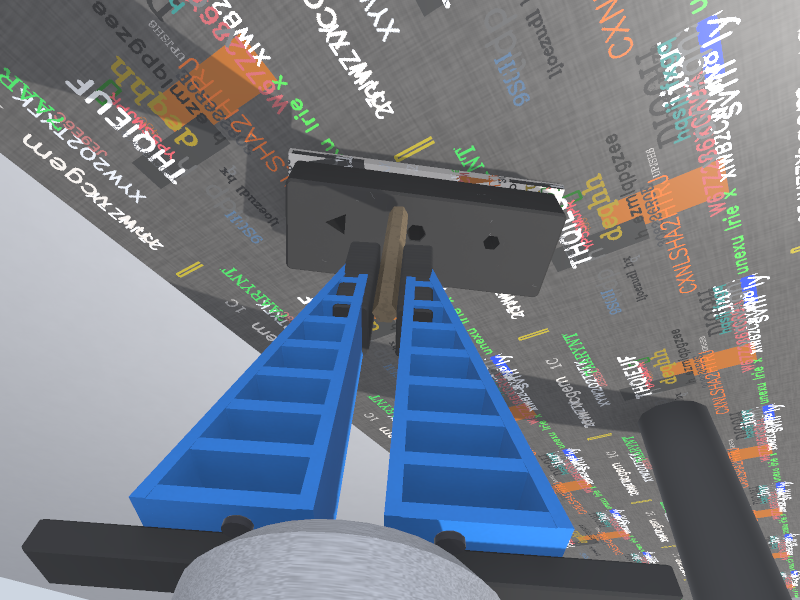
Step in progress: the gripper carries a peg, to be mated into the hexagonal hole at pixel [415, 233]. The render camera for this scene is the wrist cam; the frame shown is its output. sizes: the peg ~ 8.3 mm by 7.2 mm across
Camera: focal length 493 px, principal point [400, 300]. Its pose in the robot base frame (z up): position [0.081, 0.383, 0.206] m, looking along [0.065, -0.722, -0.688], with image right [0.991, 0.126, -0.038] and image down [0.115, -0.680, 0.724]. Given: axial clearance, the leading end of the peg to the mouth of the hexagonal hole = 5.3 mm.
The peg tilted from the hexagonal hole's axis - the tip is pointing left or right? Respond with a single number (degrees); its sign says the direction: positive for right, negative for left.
2
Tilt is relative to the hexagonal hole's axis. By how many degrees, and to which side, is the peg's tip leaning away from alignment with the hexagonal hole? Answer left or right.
2 degrees, right
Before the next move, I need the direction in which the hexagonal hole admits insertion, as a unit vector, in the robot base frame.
[0.00, -0.17, -0.99]
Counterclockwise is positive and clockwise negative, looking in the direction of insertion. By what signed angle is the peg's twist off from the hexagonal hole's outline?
+6°
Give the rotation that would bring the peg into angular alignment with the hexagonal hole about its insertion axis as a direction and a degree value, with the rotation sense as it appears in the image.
clockwise 6 deg
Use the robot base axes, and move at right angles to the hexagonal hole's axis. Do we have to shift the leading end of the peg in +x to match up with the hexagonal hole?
Yes
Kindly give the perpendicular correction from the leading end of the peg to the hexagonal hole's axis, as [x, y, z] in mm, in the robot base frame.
[9.2, -11.0, 1.9]
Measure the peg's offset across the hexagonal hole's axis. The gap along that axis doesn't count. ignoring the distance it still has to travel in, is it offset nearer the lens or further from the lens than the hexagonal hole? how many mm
nearer the lens, 12.3 mm
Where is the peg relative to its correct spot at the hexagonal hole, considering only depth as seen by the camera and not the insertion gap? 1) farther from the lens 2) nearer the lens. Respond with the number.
2
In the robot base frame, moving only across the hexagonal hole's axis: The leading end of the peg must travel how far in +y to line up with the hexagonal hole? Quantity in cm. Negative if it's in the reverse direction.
-1.10
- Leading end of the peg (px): [398, 214]
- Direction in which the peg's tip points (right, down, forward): [0.06, -0.58, 0.81]
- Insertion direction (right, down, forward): [0.02, -0.60, 0.80]
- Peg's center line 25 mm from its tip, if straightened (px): [397, 243]
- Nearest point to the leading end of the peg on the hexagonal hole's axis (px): [415, 239]
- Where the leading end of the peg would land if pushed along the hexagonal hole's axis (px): [398, 208]
